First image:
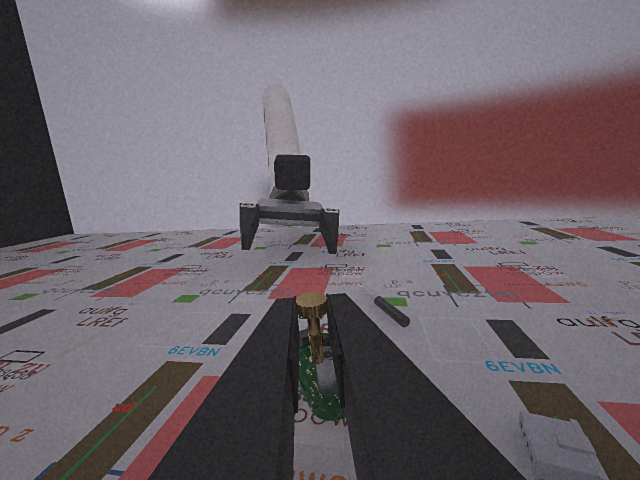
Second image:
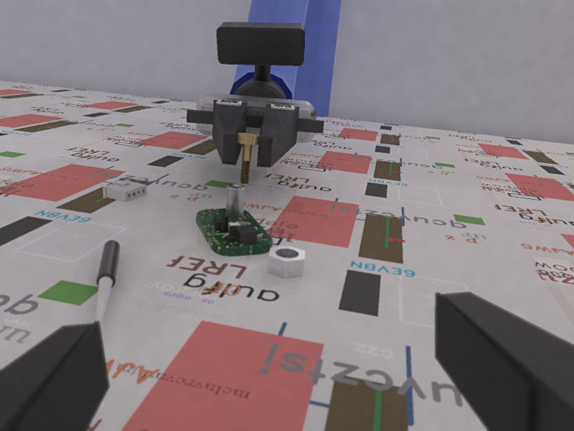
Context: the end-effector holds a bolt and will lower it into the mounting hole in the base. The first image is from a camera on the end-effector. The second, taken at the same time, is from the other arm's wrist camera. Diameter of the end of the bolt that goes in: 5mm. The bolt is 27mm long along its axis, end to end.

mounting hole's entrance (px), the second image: (236,186)
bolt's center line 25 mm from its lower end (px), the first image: (311,304)
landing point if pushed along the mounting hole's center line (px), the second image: (244,184)
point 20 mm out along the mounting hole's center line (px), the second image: (237,150)
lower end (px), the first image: (317,360)
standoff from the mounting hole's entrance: 0 mm
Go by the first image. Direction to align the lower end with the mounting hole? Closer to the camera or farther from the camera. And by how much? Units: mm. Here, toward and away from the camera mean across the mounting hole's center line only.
farther, 5 mm
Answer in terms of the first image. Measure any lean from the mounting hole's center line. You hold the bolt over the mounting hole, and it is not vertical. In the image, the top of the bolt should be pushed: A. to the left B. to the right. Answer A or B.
B
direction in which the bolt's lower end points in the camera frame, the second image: [-0.11, 0.96, 0.26]
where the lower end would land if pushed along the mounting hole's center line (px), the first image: (317,361)
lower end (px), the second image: (244,183)
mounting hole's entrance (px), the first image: (327,352)
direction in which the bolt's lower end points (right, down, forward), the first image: [0.09, 0.96, 0.28]
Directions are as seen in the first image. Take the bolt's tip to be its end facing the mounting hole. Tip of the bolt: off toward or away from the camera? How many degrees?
Away, 3.6°
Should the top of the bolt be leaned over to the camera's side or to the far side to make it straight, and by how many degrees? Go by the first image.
To the far side, 3.6 degrees.
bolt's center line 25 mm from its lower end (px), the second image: (248,138)
